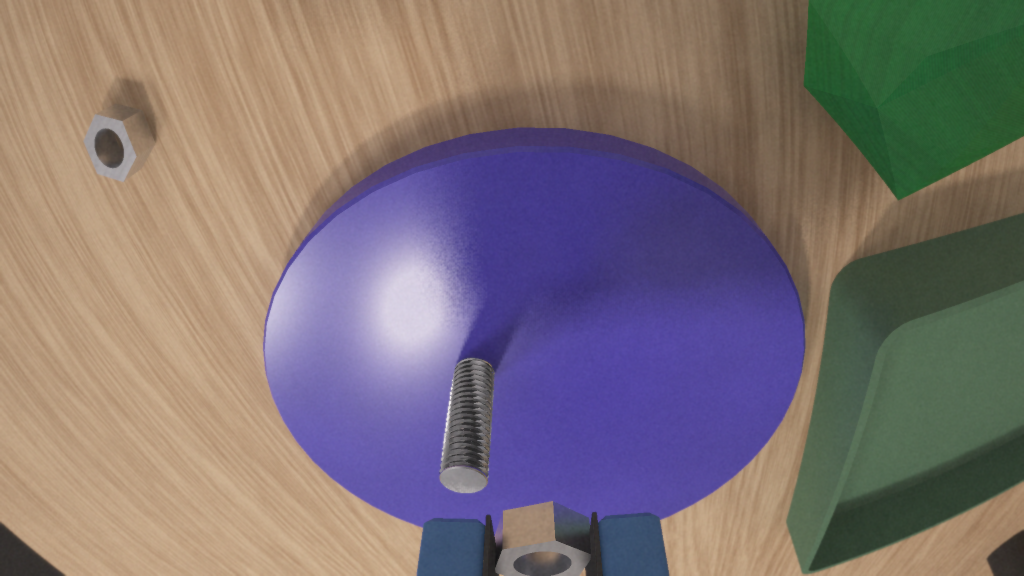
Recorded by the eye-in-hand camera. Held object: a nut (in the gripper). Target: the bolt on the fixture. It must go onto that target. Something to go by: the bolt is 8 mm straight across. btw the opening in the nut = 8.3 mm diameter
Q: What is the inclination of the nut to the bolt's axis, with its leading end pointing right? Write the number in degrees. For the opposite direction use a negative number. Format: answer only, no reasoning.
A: -0.8

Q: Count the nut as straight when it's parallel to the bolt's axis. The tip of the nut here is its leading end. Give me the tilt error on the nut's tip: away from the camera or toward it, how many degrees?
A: Away from the camera, 2.7°

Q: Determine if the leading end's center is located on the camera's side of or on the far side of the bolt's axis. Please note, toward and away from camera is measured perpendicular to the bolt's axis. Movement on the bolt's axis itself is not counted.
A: far side
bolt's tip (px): (463, 481)
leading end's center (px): (540, 525)
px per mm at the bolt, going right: 6.3

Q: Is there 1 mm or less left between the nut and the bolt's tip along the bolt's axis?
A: no
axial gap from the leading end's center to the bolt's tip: 7.3 mm
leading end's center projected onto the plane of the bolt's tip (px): (540, 486)
